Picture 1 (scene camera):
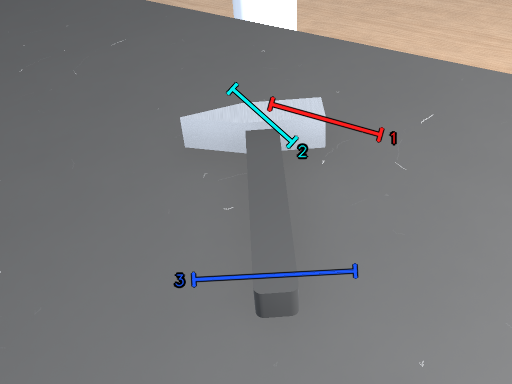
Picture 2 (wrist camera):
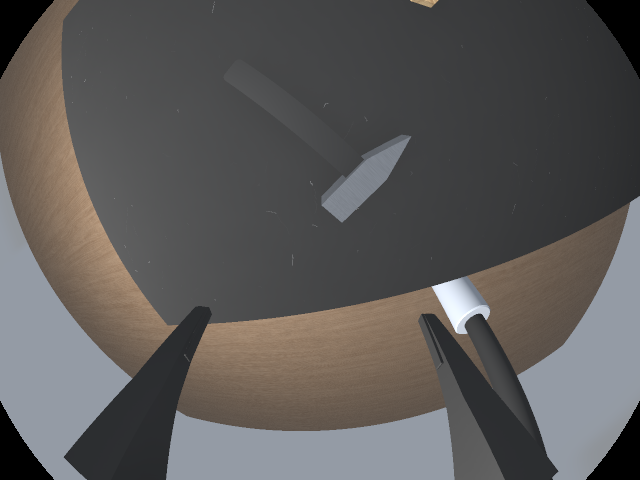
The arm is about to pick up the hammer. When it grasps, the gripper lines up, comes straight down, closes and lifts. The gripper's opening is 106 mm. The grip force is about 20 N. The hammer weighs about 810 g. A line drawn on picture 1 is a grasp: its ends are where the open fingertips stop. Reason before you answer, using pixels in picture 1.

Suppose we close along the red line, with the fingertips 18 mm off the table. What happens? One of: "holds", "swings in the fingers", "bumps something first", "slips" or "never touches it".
Open fingertips: (271, 104) and (380, 134)
Way in: clear.
The fingers overlap it by 14 mm from their tips.
They meet a corner or a slope.
That's too steep for friction to hold.
Answer: slips
